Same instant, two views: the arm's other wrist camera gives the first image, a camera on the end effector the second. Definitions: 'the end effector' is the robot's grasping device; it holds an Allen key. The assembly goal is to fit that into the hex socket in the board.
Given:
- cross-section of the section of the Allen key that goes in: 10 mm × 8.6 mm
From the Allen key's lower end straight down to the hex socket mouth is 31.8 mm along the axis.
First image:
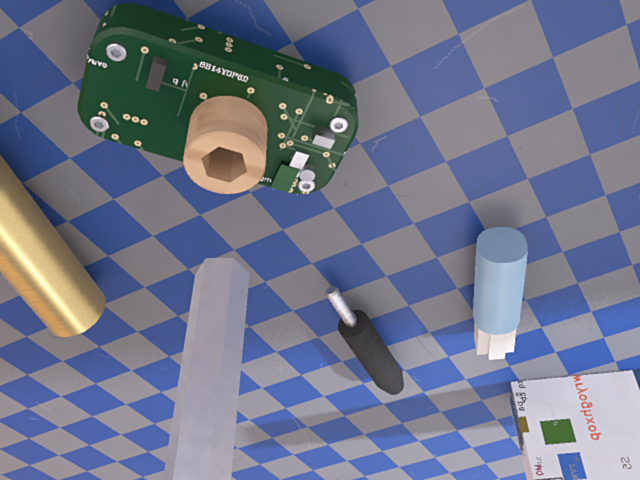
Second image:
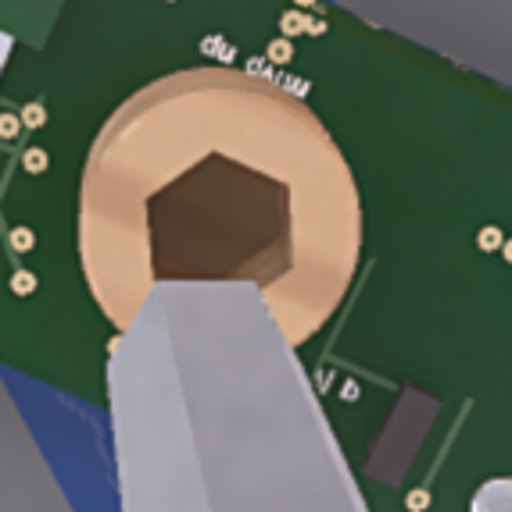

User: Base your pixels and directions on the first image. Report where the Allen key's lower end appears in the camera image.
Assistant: [222, 271]
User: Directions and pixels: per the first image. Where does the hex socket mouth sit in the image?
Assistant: [224, 165]
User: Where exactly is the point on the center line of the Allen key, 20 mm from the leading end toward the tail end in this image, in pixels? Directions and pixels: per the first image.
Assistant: [211, 363]
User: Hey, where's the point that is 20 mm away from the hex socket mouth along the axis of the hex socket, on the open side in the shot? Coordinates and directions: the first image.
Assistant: [216, 231]
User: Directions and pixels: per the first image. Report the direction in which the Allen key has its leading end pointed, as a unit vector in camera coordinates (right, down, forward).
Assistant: [0.00, -0.73, 0.68]
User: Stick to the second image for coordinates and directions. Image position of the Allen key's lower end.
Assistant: [203, 363]
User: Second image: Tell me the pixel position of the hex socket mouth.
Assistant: [220, 233]
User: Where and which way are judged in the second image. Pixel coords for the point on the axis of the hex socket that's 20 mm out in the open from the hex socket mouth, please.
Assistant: [236, 292]
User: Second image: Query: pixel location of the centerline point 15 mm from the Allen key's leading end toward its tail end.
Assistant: [221, 429]
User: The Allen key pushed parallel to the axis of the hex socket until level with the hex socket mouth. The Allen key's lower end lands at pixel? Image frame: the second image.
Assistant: [183, 256]
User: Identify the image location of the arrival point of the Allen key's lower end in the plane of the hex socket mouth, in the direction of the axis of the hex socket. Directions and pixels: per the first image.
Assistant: [234, 159]
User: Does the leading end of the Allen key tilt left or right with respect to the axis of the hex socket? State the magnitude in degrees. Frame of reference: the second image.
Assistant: 1° left
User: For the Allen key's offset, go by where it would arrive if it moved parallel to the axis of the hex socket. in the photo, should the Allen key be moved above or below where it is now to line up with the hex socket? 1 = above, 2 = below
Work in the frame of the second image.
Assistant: 1
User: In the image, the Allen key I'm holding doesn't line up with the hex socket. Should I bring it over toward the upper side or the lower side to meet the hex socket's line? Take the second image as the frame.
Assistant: upper
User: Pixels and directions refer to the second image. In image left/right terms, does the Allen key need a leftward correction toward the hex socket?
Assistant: No
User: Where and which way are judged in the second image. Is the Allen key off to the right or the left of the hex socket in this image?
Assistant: The left
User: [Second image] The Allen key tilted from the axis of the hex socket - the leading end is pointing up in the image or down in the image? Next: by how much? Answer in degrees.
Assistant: 0°
